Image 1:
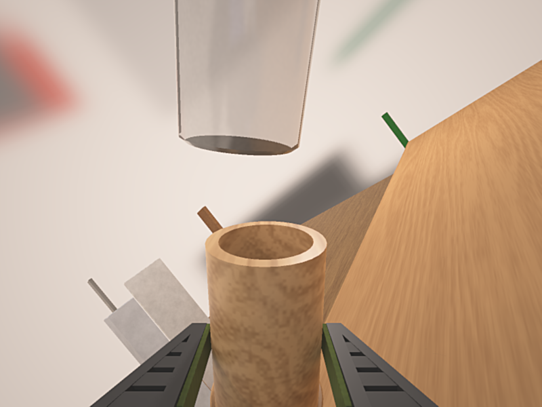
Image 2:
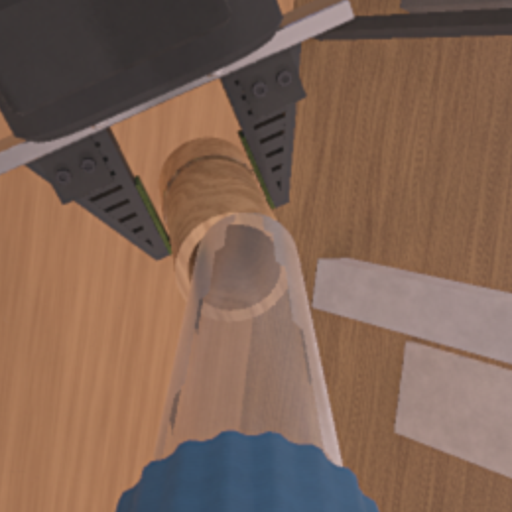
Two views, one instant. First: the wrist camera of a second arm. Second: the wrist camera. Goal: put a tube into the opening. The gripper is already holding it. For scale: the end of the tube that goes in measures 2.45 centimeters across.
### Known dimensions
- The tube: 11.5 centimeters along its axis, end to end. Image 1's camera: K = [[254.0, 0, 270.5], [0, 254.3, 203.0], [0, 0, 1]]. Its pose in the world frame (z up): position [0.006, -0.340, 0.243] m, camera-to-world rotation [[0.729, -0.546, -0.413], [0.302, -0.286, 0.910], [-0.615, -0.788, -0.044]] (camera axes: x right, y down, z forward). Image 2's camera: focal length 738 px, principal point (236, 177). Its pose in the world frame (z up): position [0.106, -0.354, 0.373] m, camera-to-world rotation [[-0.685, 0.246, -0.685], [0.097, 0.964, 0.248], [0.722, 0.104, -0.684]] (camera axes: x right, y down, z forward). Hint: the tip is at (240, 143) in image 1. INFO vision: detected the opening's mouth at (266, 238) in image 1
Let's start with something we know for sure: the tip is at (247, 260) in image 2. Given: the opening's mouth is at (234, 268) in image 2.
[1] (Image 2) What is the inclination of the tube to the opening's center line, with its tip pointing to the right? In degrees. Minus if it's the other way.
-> 7
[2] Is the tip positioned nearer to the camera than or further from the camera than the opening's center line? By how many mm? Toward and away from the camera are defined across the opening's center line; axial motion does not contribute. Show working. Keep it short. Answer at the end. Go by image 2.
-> Image 2: tip at (247, 260), opening at (234, 268)
Image 1: tip at (240, 143), opening at (266, 238)
Let g be the gap along the axis, d the offset away from image 2's camera, and s the offset to the right in image 2
s ≈ 3.8 mm
In image 2 it looks -0.9 mm out along the axis: 0.44 g + 0.9 d - 0.02 s = -0.9
In image 1 it looks 19.7 mm out along the axis: 0.93 g + 0.36 d + 0.04 s = 19.7
Solving: g = 26.4 mm, d = -13.8 mm
Final answer: 13.8 mm nearer
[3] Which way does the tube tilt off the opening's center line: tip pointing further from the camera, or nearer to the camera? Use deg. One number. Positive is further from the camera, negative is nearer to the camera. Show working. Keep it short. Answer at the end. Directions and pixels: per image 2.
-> If it were straight, the tube would be seen about 26° from end-on
It's seen about 19° from end-on
Its rear end leans 26 - 19 = 7° nearer to the camera, so its tip points further from the camera
Final answer: 7
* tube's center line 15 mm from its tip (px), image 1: (245, 62)
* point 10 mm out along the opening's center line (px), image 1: (265, 204)
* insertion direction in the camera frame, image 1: [0.00, 0.97, 0.23]
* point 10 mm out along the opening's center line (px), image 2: (239, 283)
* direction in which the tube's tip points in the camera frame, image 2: [0.02, -0.21, 0.98]
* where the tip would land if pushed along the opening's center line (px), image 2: (232, 221)
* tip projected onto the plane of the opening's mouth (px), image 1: (243, 259)
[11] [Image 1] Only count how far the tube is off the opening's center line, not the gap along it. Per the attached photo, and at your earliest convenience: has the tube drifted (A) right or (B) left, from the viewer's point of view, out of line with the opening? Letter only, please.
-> B
